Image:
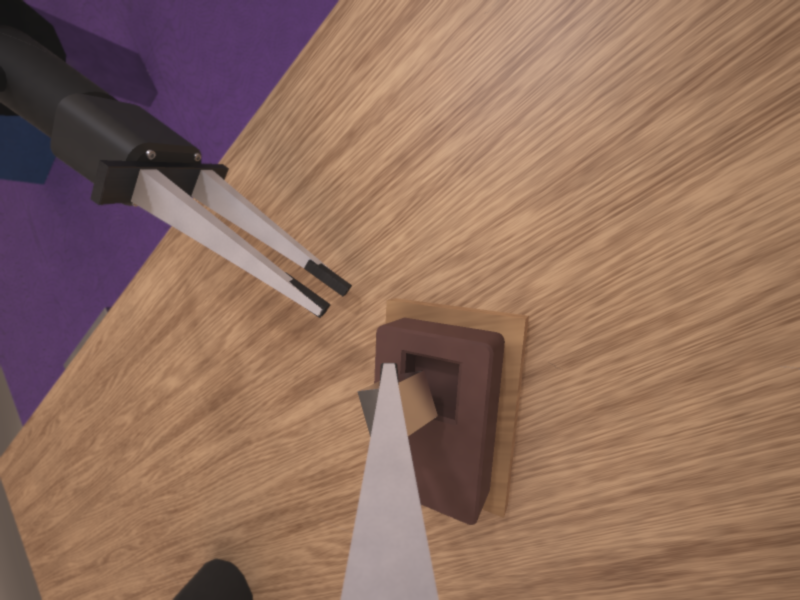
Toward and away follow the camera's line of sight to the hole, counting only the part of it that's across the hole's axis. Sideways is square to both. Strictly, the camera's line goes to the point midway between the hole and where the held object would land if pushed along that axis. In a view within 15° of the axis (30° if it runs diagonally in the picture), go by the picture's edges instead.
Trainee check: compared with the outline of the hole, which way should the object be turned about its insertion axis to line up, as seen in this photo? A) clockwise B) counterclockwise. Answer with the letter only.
A

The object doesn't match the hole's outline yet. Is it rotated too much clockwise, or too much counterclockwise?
It's rotated too much counterclockwise.

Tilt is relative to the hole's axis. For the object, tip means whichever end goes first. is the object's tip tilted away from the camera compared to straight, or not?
no

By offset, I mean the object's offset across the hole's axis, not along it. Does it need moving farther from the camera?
No.

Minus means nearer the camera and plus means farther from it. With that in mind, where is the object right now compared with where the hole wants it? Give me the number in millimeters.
+5 mm

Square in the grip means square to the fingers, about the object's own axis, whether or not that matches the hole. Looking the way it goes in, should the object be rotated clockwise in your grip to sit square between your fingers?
Yes

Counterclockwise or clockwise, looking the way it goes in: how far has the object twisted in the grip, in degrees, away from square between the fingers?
counterclockwise, 26 degrees
